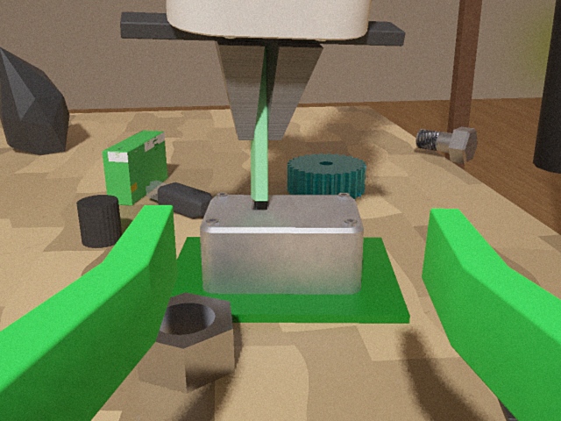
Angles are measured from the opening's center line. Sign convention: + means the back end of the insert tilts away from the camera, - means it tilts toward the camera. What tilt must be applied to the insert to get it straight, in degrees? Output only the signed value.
-12

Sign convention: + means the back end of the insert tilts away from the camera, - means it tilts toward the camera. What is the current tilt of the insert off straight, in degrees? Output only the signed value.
+12
